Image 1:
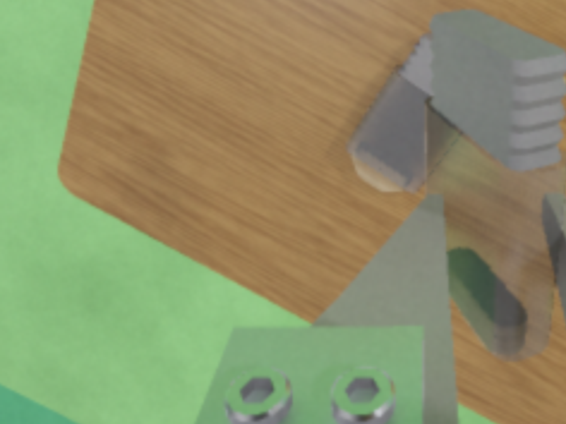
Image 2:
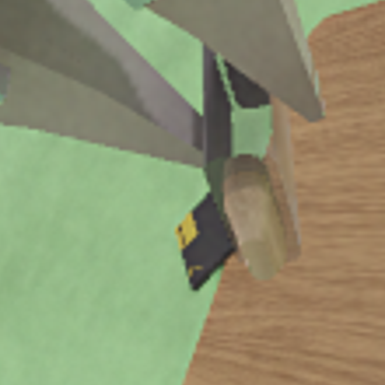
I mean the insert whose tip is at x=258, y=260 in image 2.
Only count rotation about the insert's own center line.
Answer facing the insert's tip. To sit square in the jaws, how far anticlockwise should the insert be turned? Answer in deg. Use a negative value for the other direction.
+24.6

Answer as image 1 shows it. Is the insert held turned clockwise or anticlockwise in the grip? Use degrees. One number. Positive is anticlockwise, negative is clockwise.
+24.6

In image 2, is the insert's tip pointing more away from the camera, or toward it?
Toward
